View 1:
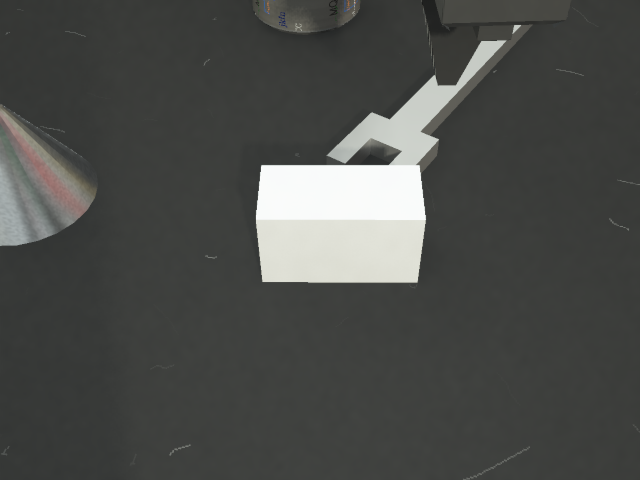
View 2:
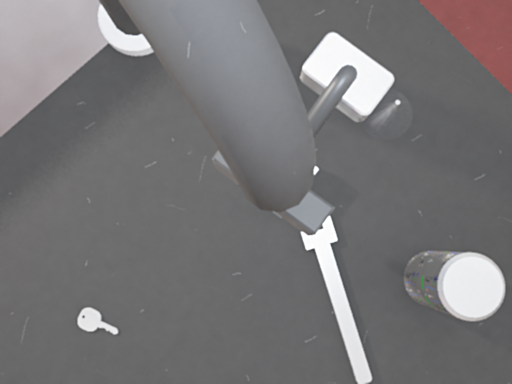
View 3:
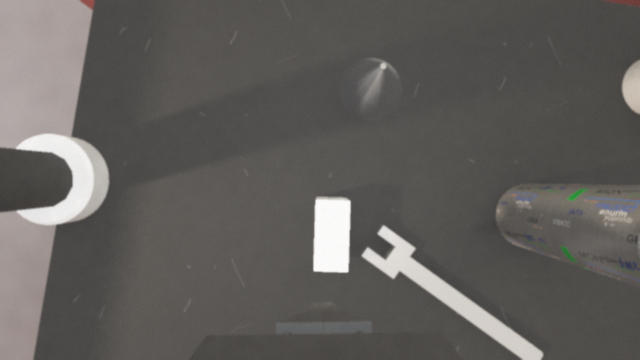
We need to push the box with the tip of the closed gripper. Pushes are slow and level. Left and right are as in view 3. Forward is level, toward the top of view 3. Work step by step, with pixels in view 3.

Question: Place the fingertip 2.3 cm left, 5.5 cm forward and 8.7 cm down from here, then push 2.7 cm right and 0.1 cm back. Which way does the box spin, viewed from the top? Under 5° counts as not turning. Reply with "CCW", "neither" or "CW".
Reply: Center of mass: (331, 231)
Path: (300, 207) to (326, 208)
Looking along the push, its line passes 2.2 cm left of the center of mass.
Pushing on the left turns it clockwise.
Answer: CW
